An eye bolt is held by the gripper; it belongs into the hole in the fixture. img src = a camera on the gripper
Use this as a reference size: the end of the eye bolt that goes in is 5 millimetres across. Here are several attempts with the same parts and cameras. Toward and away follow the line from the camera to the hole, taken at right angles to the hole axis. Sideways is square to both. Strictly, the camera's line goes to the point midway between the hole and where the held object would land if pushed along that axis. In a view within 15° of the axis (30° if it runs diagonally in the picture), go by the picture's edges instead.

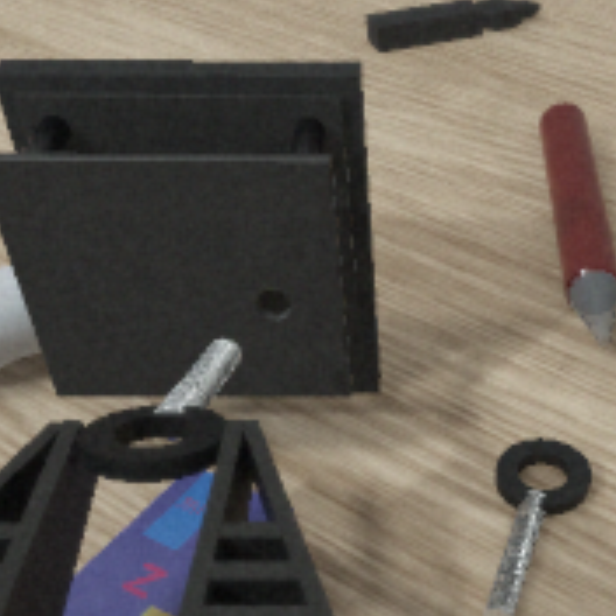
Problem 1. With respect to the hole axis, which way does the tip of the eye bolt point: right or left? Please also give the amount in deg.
Right, 9 deg
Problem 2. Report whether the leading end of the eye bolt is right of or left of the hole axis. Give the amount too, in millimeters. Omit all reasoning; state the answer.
Left, 5.6 mm
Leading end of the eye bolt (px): [225, 353]
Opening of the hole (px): [273, 305]
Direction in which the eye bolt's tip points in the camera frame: [0.04, -0.43, 0.90]

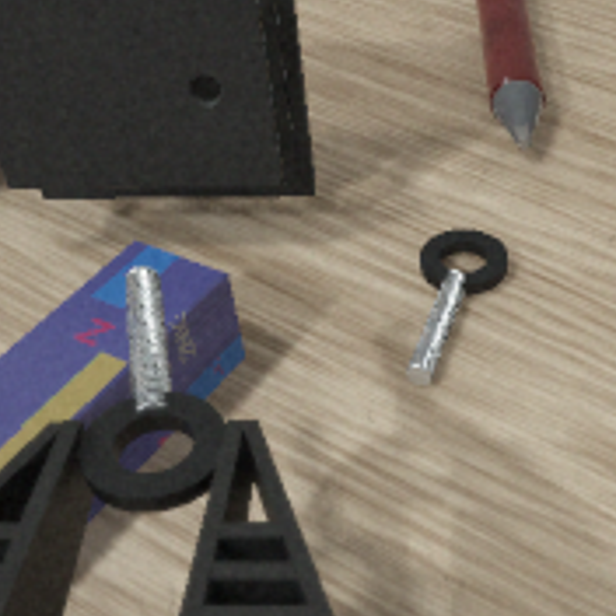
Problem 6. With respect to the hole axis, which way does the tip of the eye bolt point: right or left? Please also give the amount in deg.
Left, 11 deg
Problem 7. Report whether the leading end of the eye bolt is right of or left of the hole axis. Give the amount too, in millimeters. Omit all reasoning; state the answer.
Left, 2.4 mm
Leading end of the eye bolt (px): [143, 279]
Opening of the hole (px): [205, 90]
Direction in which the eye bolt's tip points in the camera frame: [-0.24, -0.74, 0.63]

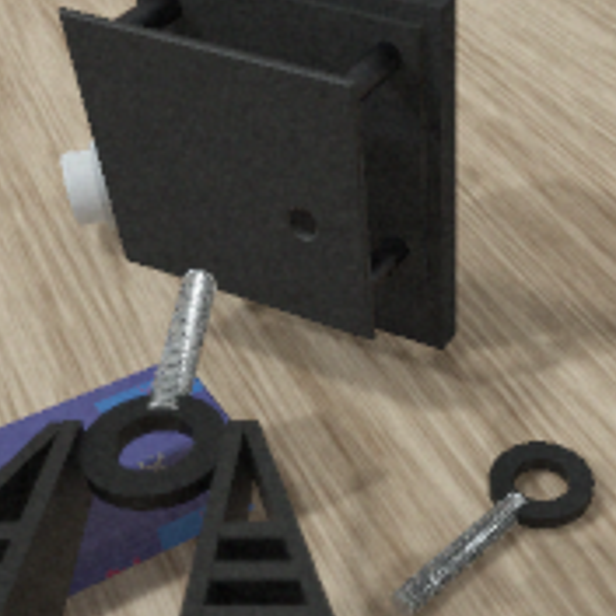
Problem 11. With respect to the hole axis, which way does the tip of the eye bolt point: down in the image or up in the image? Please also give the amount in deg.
Up, 19 deg
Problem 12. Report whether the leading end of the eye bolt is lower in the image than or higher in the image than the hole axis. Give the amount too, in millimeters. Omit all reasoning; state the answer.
Higher, 3.9 mm
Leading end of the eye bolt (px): [200, 282]
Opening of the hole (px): [301, 223]
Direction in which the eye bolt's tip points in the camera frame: [-0.01, -0.73, 0.68]

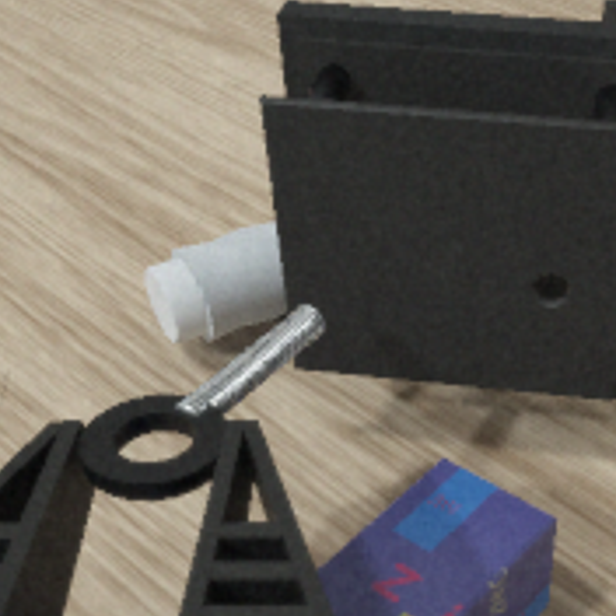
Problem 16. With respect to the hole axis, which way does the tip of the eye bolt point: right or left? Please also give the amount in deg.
Right, 20 deg
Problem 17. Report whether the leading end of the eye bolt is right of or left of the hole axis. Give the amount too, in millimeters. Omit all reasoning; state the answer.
Left, 32.6 mm
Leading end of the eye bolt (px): [311, 320]
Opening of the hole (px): [550, 290]
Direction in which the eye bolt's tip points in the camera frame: [0.45, -0.56, 0.69]

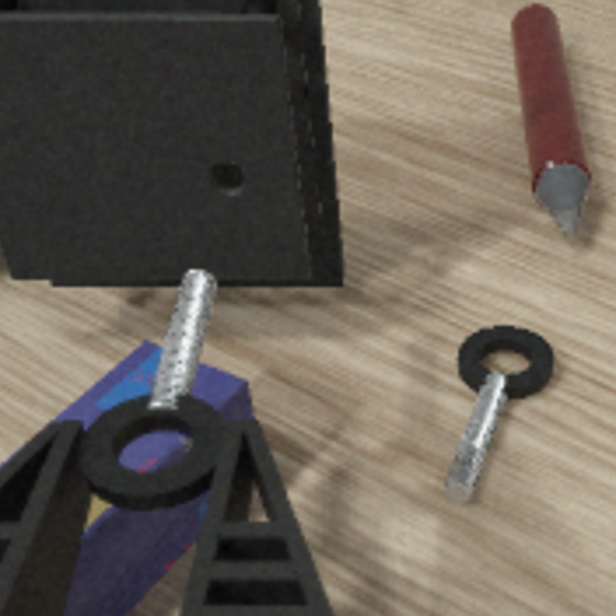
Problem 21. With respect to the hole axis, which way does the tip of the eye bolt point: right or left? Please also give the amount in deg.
0 deg
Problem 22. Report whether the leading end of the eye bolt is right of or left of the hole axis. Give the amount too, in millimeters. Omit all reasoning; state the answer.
0.0 mm
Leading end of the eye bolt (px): [200, 282]
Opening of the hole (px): [227, 178]
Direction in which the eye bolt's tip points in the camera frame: [-0.01, -0.73, 0.68]

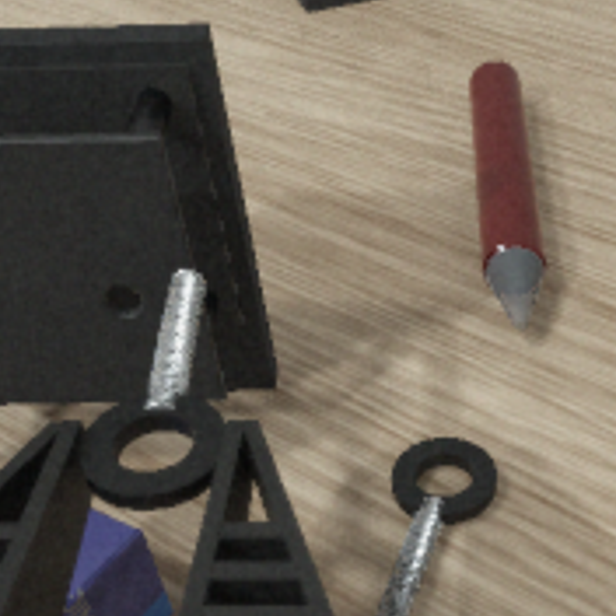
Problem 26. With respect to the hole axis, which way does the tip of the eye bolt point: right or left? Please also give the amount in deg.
Left, 3 deg
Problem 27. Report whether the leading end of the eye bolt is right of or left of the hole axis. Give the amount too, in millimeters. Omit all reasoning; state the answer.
Right, 8.0 mm
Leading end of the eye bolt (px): [188, 282]
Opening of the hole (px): [122, 302]
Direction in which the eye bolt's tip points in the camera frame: [-0.06, -0.73, 0.68]

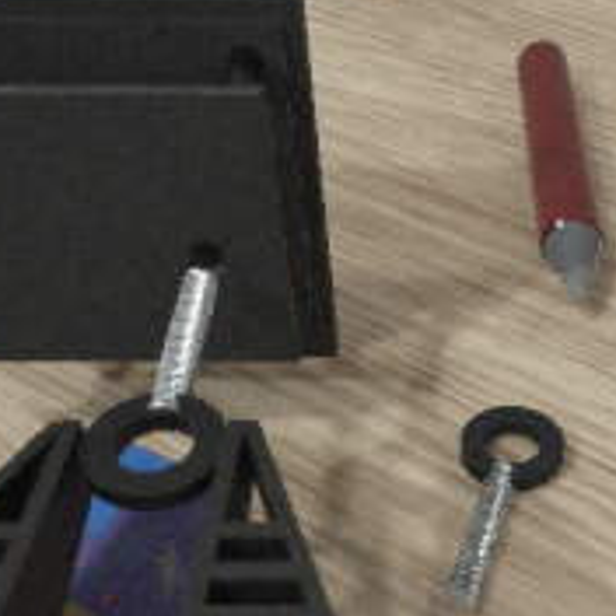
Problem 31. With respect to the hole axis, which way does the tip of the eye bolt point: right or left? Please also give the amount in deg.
0 deg
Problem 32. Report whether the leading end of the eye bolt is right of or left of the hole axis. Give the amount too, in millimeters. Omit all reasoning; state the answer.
0.0 mm
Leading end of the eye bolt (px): [201, 281]
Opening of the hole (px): [207, 258]
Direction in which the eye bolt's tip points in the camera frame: [-0.01, -0.74, 0.67]

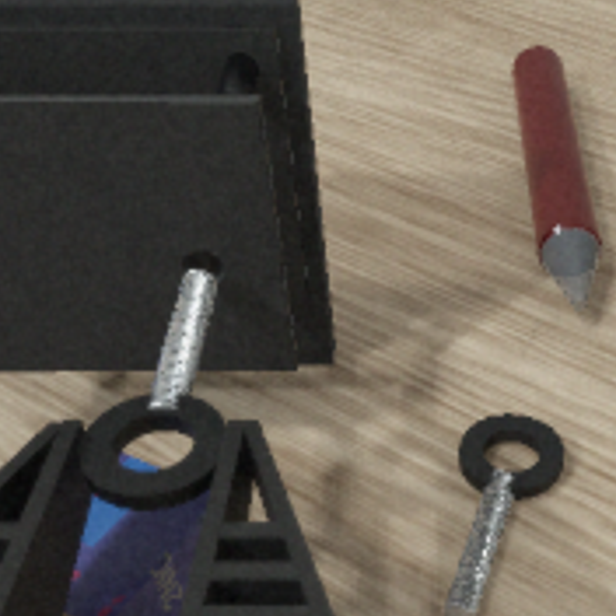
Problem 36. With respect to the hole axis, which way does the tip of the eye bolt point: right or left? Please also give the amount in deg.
0 deg
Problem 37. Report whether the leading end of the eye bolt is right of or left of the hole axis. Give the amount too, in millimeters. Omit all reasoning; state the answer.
0.0 mm
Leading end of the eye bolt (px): [200, 282]
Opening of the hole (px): [203, 267]
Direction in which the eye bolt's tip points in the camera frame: [-0.01, -0.73, 0.68]
